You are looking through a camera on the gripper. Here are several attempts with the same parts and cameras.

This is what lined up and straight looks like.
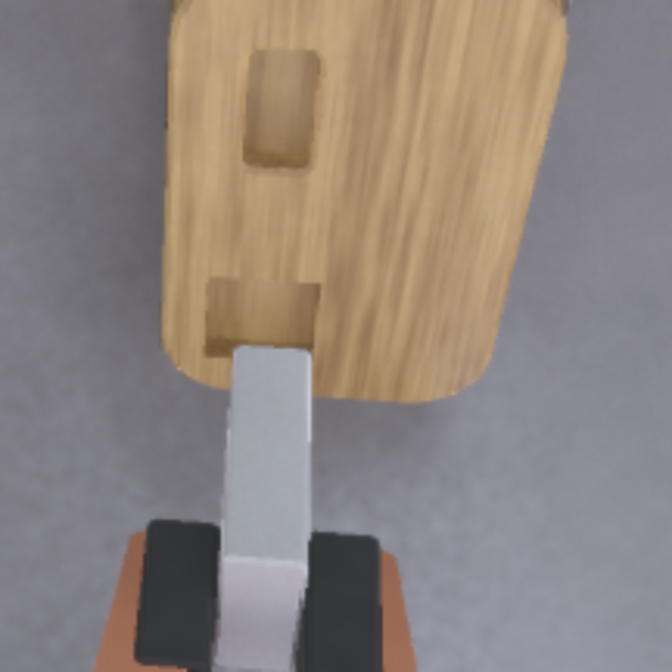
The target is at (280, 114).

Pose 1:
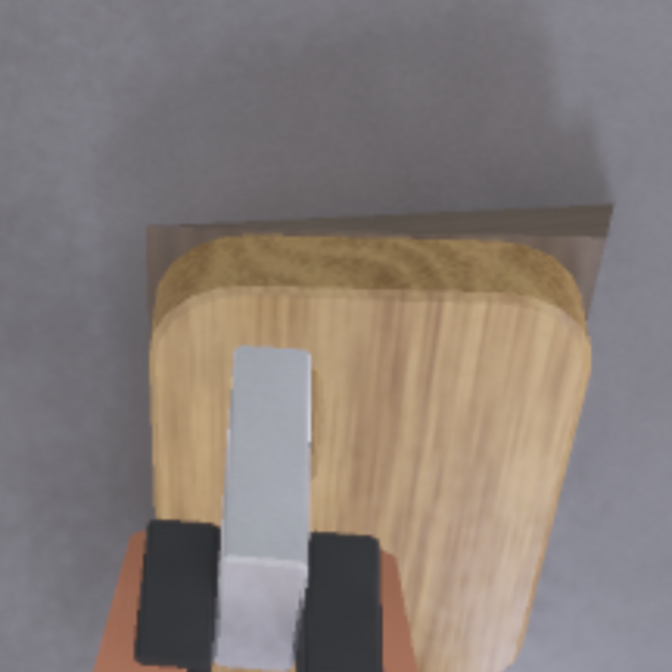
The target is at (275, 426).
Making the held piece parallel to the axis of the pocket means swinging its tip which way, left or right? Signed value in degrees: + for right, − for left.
0
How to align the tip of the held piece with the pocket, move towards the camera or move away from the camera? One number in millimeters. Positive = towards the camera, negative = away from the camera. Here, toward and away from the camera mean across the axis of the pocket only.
-13.3
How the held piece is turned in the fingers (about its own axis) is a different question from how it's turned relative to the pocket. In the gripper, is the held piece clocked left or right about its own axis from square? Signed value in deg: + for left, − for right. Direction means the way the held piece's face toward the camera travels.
0
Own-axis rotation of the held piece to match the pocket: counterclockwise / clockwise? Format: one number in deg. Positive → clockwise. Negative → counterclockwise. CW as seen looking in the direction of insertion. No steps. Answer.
-2
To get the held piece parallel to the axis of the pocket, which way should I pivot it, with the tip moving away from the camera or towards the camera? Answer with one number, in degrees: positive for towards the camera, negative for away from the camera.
-1
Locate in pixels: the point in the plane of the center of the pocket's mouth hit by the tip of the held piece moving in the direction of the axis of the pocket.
(269, 335)
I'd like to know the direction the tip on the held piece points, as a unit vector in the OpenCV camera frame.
[0.12, -0.72, 0.69]

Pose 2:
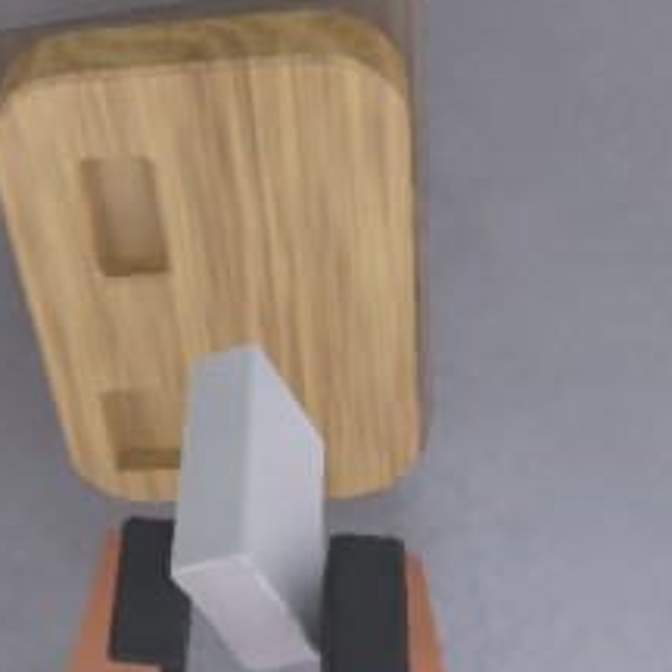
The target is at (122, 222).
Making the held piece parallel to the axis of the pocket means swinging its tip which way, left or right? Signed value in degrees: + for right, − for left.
0
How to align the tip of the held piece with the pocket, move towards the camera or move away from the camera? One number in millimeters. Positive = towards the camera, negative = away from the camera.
-1.4
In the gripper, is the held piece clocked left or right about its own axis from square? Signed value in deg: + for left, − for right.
30
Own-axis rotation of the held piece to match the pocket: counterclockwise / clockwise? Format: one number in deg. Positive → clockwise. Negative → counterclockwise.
21
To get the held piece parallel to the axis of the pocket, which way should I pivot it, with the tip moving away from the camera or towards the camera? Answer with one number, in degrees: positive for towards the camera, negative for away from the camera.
0
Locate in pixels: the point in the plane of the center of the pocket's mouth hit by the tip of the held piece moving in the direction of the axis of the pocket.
(266, 226)
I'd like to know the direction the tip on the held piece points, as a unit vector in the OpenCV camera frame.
[0.12, -0.72, 0.69]

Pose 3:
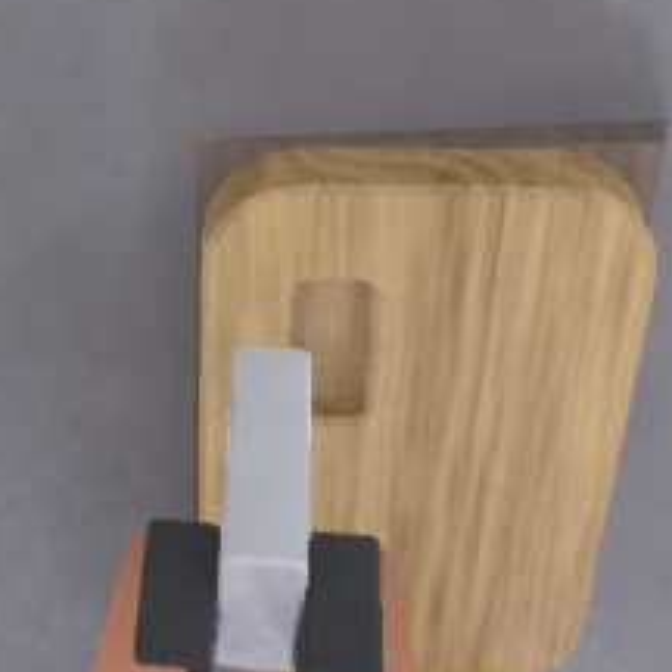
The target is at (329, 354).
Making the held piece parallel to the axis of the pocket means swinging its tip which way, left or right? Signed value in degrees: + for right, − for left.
-3
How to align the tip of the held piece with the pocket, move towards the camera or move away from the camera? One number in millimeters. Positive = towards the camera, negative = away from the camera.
-2.5
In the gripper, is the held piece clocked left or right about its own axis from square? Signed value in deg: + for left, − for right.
0
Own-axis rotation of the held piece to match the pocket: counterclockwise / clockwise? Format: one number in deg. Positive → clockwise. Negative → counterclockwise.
-2
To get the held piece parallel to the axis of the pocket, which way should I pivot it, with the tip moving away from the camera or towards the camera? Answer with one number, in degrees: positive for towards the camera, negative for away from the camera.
-11
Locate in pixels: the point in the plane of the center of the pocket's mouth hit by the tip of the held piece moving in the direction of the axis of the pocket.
(266, 336)
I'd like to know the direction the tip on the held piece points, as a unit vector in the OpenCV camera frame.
[0.12, -0.72, 0.69]

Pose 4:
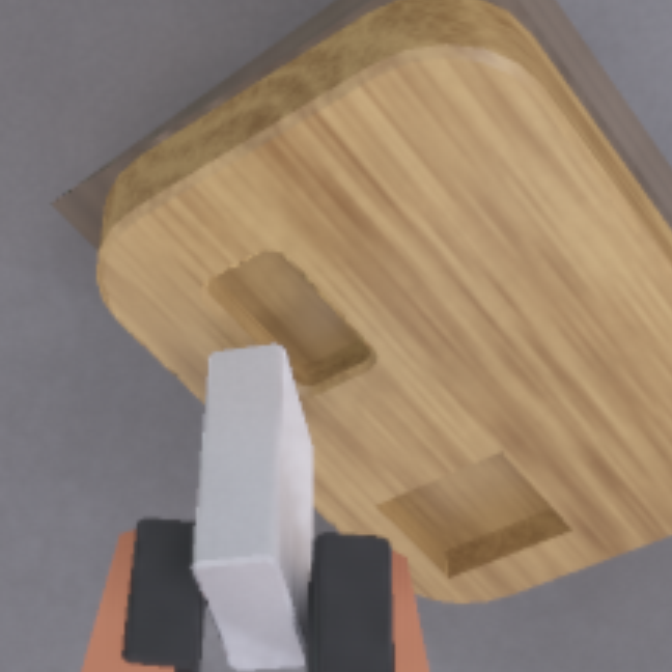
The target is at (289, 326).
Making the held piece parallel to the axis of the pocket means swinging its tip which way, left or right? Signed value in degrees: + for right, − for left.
-1
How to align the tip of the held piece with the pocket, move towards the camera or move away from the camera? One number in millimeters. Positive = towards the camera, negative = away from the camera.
7.2
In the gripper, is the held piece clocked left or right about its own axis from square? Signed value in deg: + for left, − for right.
16
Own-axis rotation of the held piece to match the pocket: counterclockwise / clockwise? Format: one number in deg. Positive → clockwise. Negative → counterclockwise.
-24
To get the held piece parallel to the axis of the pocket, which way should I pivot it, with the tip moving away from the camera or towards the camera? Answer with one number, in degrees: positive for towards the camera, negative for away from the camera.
-1
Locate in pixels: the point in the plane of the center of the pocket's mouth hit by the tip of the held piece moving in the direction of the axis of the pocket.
(262, 380)
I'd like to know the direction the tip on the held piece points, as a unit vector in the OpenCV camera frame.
[0.12, -0.72, 0.69]

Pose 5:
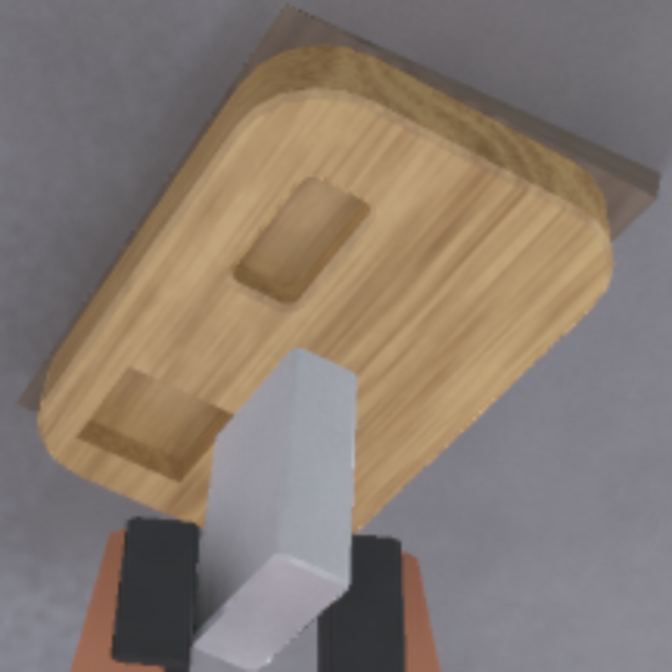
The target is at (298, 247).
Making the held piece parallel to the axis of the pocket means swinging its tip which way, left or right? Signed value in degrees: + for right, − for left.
0
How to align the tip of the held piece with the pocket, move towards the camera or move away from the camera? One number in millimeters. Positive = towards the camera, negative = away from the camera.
0.4
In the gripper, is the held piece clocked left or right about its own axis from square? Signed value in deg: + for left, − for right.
-27
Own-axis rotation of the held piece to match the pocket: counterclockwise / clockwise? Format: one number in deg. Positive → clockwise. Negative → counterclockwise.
0
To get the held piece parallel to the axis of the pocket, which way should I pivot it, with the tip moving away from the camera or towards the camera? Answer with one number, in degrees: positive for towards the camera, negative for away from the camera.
0
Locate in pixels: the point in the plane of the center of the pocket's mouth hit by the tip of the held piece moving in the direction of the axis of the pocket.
(296, 249)
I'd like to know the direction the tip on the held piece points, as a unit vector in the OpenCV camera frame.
[0.16, -0.70, 0.70]

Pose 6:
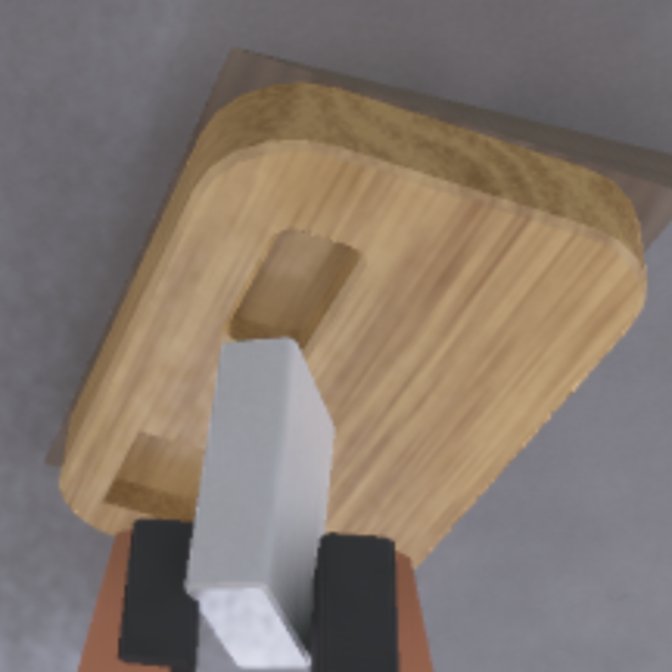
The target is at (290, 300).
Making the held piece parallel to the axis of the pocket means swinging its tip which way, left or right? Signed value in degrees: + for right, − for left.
-2
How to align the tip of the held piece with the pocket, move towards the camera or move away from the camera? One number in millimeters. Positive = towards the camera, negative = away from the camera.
1.7
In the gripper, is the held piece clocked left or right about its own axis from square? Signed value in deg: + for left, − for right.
20
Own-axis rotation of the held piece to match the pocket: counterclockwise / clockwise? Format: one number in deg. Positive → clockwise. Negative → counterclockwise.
37
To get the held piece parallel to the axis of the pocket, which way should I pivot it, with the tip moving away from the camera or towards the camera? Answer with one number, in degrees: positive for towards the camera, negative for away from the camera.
-6
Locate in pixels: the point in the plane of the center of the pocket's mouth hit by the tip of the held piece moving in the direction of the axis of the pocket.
(285, 312)
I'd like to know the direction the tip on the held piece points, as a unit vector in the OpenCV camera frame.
[0.17, -0.82, 0.54]

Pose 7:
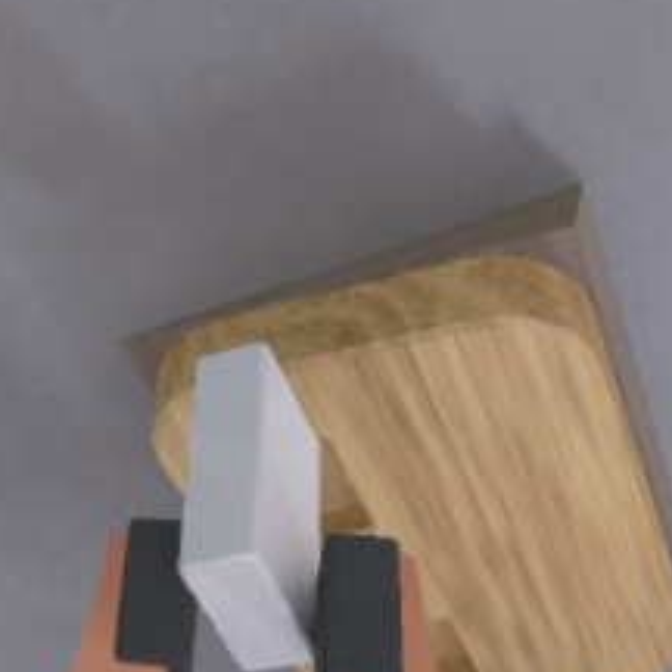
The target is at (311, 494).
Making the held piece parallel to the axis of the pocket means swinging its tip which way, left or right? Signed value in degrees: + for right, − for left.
-1
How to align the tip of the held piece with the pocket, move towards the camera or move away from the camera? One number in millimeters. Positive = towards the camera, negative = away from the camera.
-15.7
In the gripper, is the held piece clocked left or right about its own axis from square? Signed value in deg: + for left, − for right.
24
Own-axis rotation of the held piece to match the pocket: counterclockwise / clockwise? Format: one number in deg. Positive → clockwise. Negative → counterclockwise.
0
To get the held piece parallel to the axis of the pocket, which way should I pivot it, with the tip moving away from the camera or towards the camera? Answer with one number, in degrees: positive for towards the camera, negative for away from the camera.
3
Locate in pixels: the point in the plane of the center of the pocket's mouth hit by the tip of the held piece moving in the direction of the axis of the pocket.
(260, 394)
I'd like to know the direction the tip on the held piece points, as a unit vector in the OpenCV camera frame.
[0.12, -0.72, 0.69]
